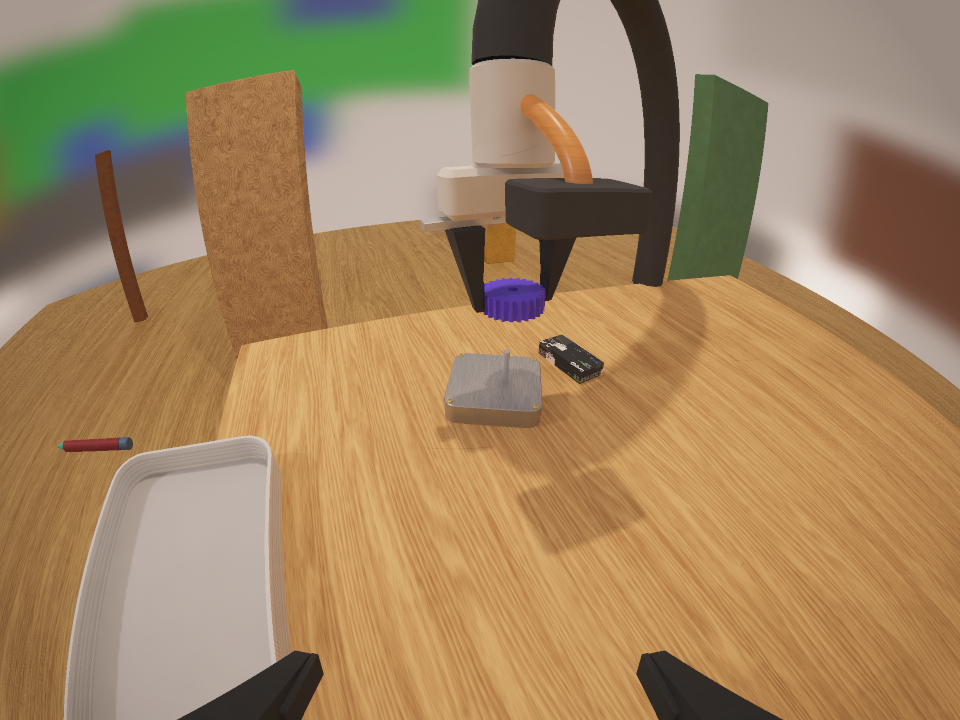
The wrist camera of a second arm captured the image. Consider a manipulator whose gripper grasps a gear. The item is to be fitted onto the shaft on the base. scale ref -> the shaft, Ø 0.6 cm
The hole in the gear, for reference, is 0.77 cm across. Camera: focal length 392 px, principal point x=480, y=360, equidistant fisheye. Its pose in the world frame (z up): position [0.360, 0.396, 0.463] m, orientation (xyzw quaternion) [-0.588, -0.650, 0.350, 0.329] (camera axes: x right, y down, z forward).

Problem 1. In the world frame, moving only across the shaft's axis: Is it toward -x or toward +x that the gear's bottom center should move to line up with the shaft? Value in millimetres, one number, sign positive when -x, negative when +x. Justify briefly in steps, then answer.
Move to the right ≈ -2.7 mm, along [0.00, 1.00, 0.00]
Move further from the camera ≈ -3.0 mm, along [-1.00, 0.00, 0.00]
x: -2.7 × 0.0 + -3.0 × -1.0 = 3.0 mm
=> -3.0
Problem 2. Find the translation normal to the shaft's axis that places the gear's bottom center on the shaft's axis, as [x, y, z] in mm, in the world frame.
[3.0, -2.7, 0.0]
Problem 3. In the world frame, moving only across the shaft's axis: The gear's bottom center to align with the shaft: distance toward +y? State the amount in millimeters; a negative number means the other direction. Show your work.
Move to the right ≈ -2.7 mm, along [0.00, 1.00, 0.00]
Move further from the camera ≈ -3.0 mm, along [-1.00, 0.00, 0.00]
y: -2.7 × 1.0 + -3.0 × 0.0 = -2.7 mm
=> -2.7
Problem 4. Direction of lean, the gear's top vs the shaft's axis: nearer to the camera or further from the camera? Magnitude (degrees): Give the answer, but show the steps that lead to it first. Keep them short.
If it were straight, the gear would be seen about 65° from end-on
It's seen about 65° from end-on
Its top leans 65 - 65 = 0°
=> 0°
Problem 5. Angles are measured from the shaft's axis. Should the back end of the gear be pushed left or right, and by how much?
Right, 2°
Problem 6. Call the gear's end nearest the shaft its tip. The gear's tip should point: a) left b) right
a
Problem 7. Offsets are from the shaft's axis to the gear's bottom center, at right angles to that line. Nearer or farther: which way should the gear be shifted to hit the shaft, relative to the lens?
Nearer
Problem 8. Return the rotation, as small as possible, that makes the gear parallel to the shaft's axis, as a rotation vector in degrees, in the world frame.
[-2, -1, 0]
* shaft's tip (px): x=506, y=351
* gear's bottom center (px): x=512, y=308
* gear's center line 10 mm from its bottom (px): x=512, y=295
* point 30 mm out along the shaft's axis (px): x=508, y=317
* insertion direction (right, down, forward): [-0.02, 0.84, 0.54]
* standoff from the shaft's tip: 36.6 mm
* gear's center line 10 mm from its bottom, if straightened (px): x=513, y=295
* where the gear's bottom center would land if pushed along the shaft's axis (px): x=510, y=349
